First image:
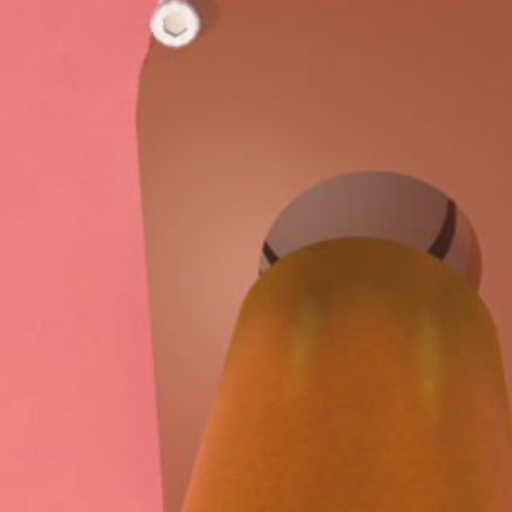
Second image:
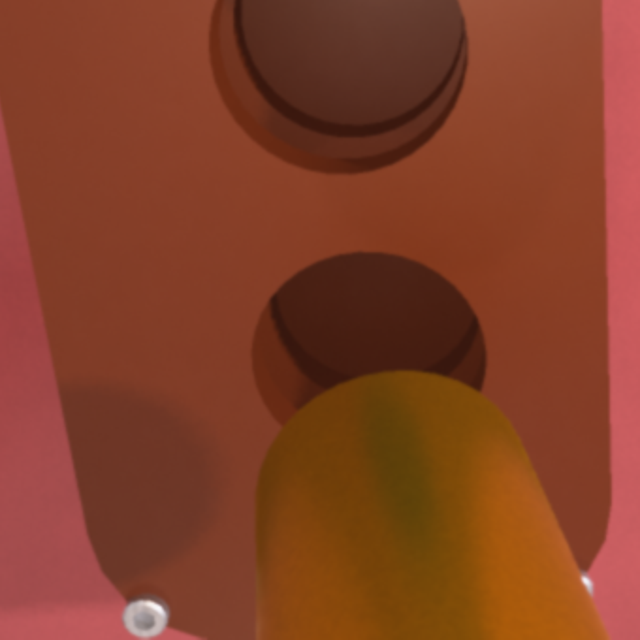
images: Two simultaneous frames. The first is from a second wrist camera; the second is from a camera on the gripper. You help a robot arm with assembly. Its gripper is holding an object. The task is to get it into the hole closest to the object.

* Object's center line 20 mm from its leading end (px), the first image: (354, 485)

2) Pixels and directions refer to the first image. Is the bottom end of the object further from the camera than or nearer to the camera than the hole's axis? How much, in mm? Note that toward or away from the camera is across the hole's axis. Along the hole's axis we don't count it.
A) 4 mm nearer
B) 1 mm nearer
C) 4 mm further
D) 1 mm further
A

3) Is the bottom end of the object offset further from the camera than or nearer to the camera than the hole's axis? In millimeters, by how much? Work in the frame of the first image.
Nearer, 4 mm
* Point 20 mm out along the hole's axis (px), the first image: (392, 362)
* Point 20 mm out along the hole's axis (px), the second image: (358, 454)
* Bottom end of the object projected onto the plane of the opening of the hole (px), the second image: (400, 382)
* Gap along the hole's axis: 23 mm
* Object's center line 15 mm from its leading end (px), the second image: (415, 593)
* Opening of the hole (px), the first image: (369, 272)
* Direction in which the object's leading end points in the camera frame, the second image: [-0.16, -0.31, 0.94]
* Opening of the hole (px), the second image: (369, 361)
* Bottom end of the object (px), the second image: (394, 495)
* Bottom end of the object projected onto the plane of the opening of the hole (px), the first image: (341, 250)
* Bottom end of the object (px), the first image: (363, 353)

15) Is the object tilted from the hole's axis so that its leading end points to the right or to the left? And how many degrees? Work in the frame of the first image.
Right, 9°

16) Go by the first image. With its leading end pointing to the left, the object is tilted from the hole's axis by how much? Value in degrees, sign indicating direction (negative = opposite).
-9

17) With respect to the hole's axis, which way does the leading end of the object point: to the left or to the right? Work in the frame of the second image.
Left

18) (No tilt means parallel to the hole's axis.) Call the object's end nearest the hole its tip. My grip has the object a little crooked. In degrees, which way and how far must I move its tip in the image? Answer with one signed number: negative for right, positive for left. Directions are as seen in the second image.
-9°

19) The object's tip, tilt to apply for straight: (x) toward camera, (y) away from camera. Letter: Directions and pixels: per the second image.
x

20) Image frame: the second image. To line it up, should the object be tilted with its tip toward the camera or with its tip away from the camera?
Tilt it 2° with its tip toward the camera.
